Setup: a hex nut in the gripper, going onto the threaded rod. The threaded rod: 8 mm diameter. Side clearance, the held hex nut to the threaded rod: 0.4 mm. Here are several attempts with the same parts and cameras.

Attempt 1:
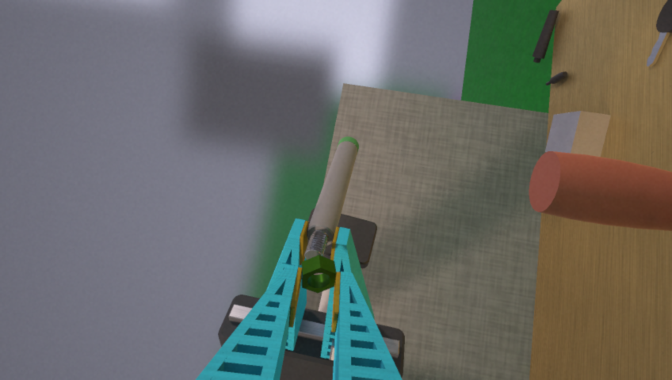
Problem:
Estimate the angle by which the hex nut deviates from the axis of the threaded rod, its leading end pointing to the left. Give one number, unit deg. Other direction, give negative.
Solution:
17
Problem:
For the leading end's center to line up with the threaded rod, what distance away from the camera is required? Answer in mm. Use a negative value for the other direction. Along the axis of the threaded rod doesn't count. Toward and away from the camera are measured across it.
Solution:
1.9
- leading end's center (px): (317, 267)
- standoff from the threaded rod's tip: 6.3 mm

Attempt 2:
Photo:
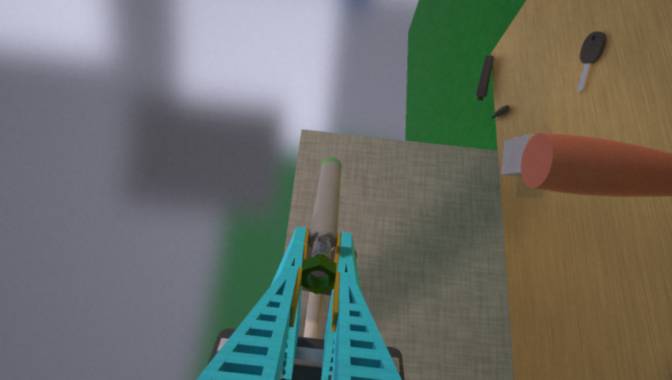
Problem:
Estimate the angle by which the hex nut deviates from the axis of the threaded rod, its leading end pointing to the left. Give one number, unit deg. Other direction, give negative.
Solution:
0
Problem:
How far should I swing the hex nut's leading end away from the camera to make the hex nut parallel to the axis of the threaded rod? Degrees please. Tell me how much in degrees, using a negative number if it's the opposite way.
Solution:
0
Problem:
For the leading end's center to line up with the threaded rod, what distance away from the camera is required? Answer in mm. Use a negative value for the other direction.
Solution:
0.0
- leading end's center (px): (319, 268)
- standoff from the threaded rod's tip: 4.9 mm

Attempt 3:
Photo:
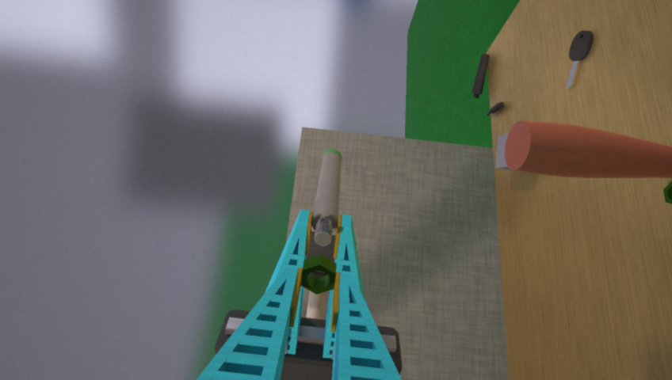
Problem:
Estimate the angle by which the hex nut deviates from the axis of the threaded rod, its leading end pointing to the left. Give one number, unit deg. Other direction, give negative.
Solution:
0
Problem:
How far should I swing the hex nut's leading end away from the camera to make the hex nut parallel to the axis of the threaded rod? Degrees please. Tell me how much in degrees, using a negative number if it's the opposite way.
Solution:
0
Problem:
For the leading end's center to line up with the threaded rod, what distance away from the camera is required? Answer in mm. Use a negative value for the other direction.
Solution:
0.3
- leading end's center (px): (319, 268)
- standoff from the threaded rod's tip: 20.6 mm
